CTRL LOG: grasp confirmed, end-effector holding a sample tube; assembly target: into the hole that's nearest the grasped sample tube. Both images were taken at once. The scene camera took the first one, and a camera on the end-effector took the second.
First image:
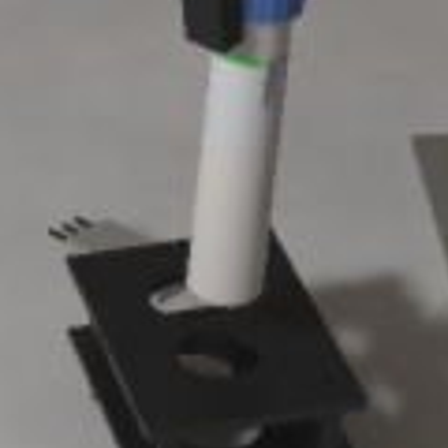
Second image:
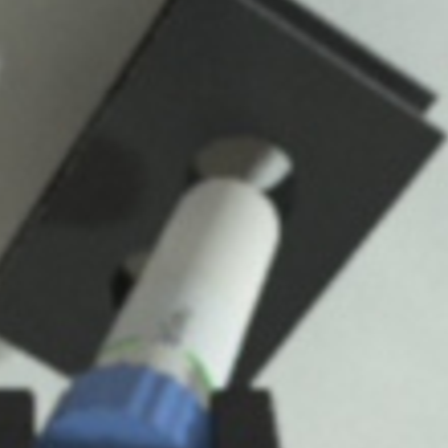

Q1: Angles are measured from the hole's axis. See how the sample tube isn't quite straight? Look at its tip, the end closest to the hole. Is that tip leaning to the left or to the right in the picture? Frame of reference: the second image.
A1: Right
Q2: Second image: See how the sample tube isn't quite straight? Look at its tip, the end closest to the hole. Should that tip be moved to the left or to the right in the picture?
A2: Left
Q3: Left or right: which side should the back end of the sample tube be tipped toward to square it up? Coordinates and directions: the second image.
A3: Right
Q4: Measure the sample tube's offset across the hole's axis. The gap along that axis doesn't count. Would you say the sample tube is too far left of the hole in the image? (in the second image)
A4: Yes
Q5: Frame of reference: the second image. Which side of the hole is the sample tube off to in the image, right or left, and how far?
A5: Left, 1.3 mm
